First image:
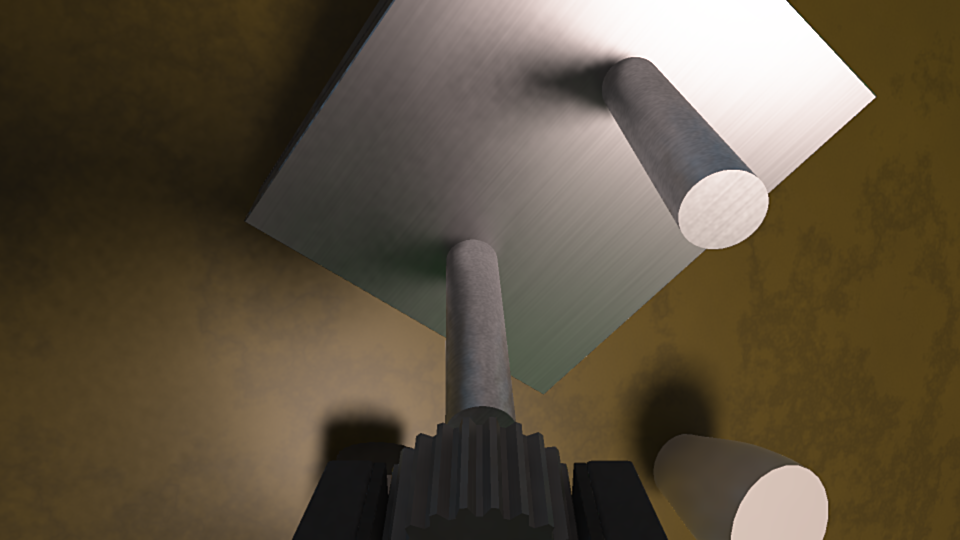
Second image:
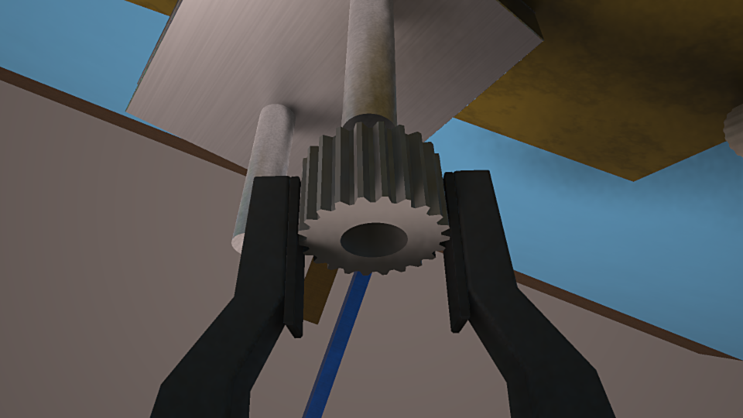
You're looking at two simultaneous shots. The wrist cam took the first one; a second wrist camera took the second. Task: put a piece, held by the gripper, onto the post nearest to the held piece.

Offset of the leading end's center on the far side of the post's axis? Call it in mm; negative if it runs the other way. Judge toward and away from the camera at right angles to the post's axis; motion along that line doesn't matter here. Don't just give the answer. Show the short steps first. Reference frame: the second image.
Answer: The second image: leading end at (371, 169), post at (369, 135)
The first image: leading end at (480, 484), post at (481, 432)
Let g be the gap along the axis, d the offset away from the second image's camera, and s the offset to the right in the second image
s ≈ 0.6 mm
In the second image it looks 7.7 mm out along the axis: 0.68 g + 0.73 d = 7.7
In the first image it looks 8.9 mm out along the axis: 0.73 g - 0.68 d - 0.04 s = 8.9
Solving: g = 11.8 mm, d = -0.4 mm
Answer: -0.4
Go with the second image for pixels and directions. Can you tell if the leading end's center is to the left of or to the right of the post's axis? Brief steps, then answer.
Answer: Leading end at (371, 169), post at (369, 135)
Gap along the axis ≈ 11.7 mm
Pushed straight on, it lands at (371, 134)
Its miss has a component of 2.6 px to the right
Scale that way ≈ 4.18 px/mm
Offset = 2.6 / 4.18 = 0.6 mm
Answer: Right
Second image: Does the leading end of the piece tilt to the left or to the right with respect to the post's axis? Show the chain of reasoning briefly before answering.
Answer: Leading end at (371, 169)
10 mm back along its center line: (372, 206)
If it were straight, that would be at (370, 204)
The difference has a component of 1.9 px to the right
At about 4.7 px/mm, that's 1.9 / 4.7 = 0.4 mm
Its rear end leans asin(0.4 / 10) = 2° that way, so its leading end points to the left
Answer: Left
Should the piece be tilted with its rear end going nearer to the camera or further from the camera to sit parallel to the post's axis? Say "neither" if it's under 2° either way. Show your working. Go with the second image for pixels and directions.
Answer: If it were straight, the piece would be seen about 47° from end-on
It's seen about 51° from end-on
Its rear end leans 51 - 47 = 4° further from the camera, so its leading end points nearer to the camera
Answer: Nearer
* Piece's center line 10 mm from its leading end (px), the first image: (480, 532)
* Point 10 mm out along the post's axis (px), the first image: (483, 475)
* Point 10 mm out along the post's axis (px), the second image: (368, 165)
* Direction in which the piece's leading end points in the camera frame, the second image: [-0.03, -0.82, 0.57]
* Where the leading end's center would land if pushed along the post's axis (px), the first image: (477, 433)
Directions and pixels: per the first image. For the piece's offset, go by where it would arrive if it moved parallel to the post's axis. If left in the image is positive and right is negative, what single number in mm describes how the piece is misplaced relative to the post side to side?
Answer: +0.6 mm
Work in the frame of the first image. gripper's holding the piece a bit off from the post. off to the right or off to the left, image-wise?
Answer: to the left
